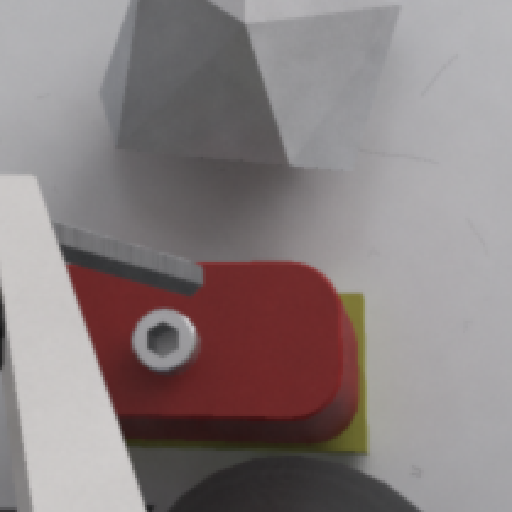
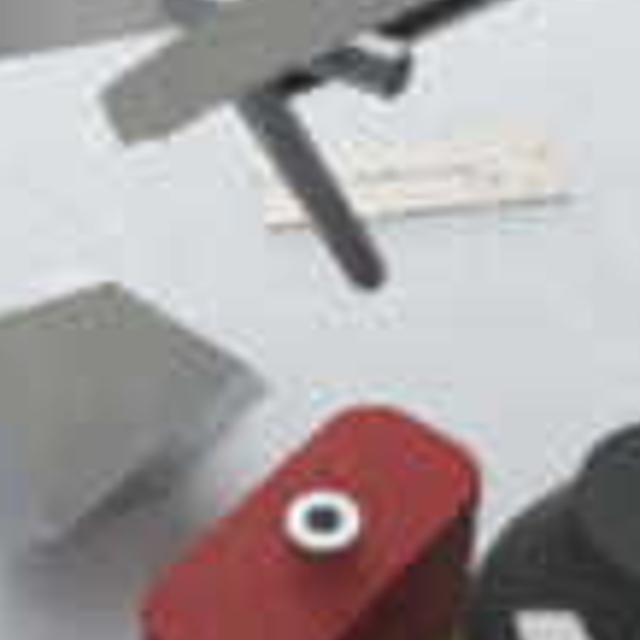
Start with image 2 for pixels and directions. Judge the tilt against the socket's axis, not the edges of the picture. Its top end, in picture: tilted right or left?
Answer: left

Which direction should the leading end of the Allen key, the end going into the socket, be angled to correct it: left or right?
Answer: left

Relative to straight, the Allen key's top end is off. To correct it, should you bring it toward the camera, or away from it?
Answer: away

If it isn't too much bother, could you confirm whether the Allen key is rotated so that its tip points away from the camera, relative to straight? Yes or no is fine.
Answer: Yes

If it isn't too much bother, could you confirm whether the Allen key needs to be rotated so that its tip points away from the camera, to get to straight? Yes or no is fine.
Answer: No

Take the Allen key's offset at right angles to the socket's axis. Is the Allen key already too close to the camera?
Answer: No

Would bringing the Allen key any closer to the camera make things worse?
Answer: No

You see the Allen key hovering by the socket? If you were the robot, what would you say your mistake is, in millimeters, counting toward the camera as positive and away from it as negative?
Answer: -12 mm

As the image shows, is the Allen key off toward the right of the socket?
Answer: Yes

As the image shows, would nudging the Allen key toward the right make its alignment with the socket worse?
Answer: Yes
